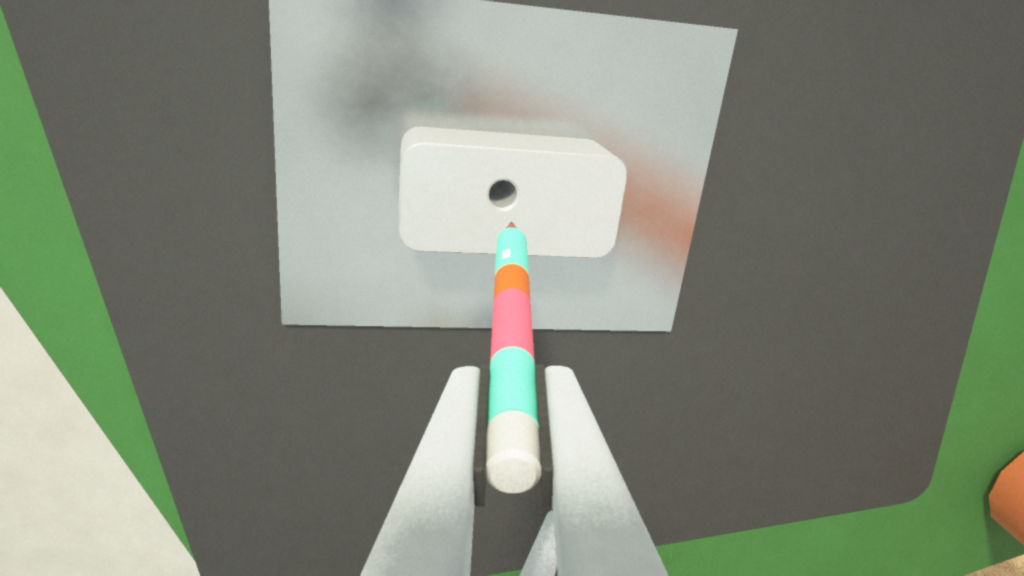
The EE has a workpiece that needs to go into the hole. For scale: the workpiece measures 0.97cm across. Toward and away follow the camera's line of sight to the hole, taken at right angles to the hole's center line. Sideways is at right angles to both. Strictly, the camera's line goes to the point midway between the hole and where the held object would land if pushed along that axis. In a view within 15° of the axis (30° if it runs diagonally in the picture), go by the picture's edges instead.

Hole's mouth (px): [503, 194]
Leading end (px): [511, 222]
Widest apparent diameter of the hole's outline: 29 px
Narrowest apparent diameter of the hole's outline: 27 px
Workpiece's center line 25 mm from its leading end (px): [511, 250]
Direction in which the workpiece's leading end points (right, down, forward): [0.00, -0.43, 0.90]
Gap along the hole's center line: 20.8 mm
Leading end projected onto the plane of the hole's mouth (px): [502, 205]
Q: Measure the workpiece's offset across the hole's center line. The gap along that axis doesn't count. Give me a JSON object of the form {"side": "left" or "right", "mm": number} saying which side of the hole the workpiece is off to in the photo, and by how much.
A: {"side": "left", "mm": 2.2}
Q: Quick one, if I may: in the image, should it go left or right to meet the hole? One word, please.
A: right
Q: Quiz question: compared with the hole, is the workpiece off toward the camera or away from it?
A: Away from it
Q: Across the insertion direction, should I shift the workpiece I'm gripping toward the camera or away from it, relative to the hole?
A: I should shift it toward the camera.
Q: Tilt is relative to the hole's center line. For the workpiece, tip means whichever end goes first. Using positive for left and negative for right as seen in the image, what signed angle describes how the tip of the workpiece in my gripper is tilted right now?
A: -9°
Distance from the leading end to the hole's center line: 4.3 mm
